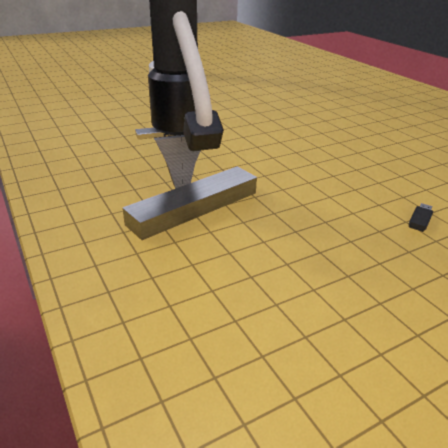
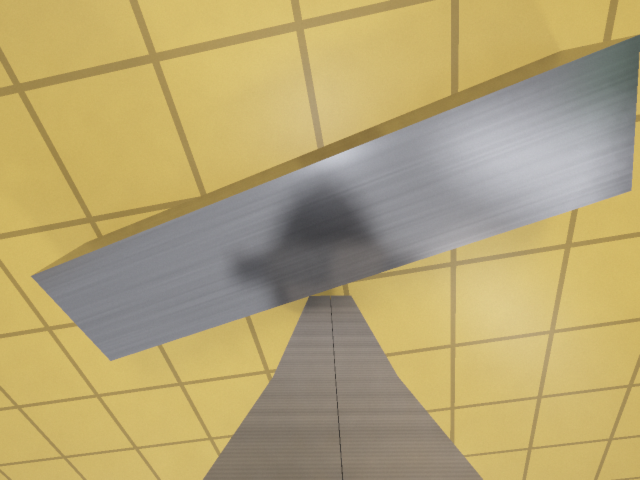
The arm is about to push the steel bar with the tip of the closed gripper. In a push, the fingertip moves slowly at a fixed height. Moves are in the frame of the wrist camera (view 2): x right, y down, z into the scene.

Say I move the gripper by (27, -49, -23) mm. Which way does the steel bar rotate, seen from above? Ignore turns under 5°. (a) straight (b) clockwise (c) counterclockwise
c

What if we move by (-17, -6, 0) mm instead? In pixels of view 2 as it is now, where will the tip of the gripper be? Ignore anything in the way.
(282, 296)
